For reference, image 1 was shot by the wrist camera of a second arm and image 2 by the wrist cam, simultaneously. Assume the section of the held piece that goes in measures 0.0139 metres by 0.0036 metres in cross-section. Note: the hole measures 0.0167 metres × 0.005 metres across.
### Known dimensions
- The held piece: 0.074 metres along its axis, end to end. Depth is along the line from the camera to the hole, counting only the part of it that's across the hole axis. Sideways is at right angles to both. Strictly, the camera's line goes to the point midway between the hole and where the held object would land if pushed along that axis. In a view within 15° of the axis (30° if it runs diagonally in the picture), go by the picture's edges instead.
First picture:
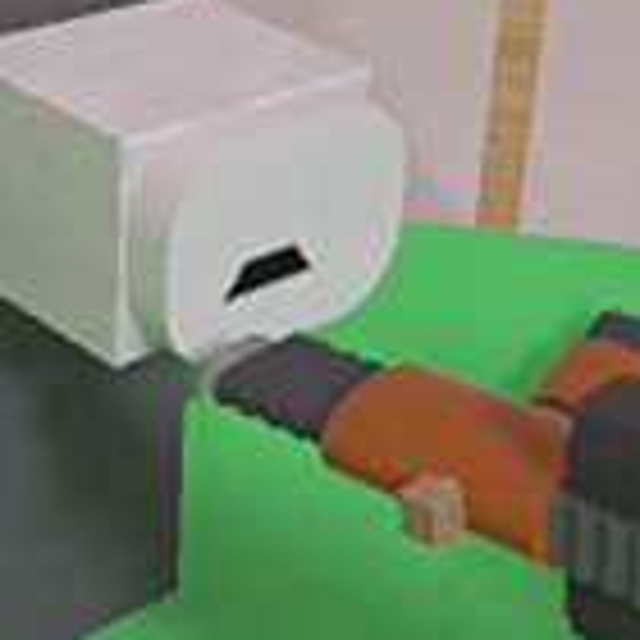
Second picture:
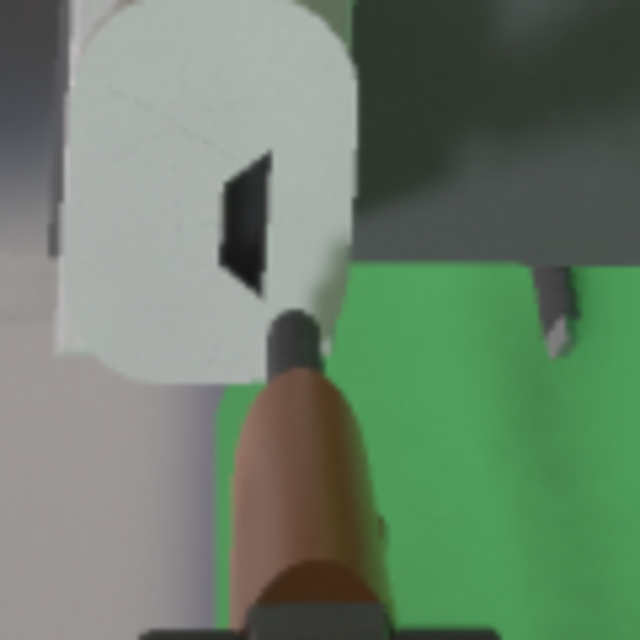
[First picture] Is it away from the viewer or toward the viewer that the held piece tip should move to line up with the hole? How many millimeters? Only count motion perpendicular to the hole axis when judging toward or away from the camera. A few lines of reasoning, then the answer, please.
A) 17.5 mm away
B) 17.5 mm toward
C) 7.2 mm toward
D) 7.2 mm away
The first picture: tip at (233, 355), hole at (269, 269)
The second picture: tip at (293, 371), hole at (244, 224)
Let g be the gap along the axis, d the offset away from the first picture's camera, and s the offset downward in the first picture
s ≈ 12.3 mm
In the first picture it looks 1.2 mm out along the axis: 0.78 g + 0.63 d - 0.02 s = 1.2
In the second picture it looks 0.4 mm across the axis (right is positive): 0.85 d + 0.53 s = 0.4
Solving: g = 7.7 mm, d = -7.2 mm
=> D

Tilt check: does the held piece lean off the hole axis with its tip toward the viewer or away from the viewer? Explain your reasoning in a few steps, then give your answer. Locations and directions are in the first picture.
If it were straight, the held piece would be seen about 51° from end-on
It's seen about 49° from end-on
Its back end leans 51 - 49 = 2° toward the viewer, so its tip points away from the viewer
=> away

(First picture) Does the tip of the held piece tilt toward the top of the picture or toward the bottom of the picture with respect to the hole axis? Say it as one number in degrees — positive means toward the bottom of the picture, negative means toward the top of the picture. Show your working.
Tip at (233, 355)
50 mm back along its center line: (543, 484)
If it were straight, that would be at (531, 531)
The difference has a component of 46.5 px toward the top of the picture
At about 8.93 px/mm, that's 46.5 / 8.93 = 5.2 mm
Its back end leans asin(5.2 / 50) = 6° that way, so its tip points toward the bottom of the picture
=> +6
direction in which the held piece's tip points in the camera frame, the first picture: [-0.74, -0.26, 0.62]
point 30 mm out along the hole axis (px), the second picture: (277, 333)
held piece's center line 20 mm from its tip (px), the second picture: (299, 458)
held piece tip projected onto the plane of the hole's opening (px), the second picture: (283, 341)
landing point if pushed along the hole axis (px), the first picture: (193, 332)

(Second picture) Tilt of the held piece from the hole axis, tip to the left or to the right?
right
